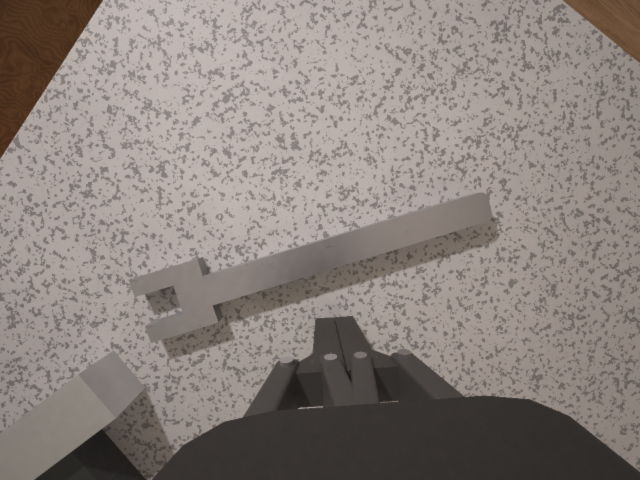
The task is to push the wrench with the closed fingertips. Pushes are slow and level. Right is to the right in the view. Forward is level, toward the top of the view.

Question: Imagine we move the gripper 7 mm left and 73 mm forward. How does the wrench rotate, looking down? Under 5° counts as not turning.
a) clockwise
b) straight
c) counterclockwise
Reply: c
